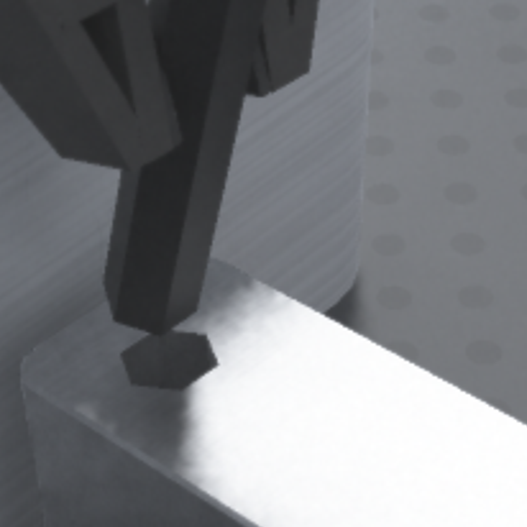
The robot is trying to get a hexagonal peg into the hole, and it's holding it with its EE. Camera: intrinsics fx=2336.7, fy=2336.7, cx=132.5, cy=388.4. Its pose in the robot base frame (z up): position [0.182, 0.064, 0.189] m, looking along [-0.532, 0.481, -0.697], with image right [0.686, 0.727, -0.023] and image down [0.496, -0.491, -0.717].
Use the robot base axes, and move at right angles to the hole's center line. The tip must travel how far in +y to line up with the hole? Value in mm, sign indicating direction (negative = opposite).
-1
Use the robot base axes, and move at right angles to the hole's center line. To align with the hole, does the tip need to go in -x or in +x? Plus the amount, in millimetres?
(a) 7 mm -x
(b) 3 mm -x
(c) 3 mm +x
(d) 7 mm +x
c
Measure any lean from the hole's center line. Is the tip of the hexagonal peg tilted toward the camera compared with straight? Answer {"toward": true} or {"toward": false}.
{"toward": false}
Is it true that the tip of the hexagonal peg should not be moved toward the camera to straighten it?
No
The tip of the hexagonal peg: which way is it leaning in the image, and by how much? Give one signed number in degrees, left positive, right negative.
10°
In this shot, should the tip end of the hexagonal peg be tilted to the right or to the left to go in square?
It should be tilted to the right.
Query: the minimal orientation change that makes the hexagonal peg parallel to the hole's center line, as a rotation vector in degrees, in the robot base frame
[-3, -20, 0]
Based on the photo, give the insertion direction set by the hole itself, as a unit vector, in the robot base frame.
[0.11, 0.00, -0.99]
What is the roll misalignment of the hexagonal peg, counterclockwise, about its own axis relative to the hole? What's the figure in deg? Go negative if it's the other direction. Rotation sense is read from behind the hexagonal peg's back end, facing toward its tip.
0
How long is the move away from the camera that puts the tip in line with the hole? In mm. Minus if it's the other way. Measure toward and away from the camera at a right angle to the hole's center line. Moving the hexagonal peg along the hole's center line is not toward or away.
-3
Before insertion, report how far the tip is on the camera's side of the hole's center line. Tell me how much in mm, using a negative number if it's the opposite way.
-3
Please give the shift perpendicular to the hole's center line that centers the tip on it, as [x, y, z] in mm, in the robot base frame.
[3.2, -1.0, 0.3]
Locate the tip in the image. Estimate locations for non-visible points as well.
[149, 300]
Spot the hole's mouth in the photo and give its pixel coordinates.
[169, 359]
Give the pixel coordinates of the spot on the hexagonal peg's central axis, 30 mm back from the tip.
[189, 93]
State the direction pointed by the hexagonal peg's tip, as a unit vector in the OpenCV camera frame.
[-0.11, 0.55, 0.83]
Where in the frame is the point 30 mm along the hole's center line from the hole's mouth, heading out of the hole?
[139, 93]
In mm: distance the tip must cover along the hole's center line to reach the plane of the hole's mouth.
5 mm
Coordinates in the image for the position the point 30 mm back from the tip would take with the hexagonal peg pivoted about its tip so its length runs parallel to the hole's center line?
[117, 28]
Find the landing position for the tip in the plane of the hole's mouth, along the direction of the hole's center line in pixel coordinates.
[153, 340]
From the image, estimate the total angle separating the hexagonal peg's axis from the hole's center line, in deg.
20 deg
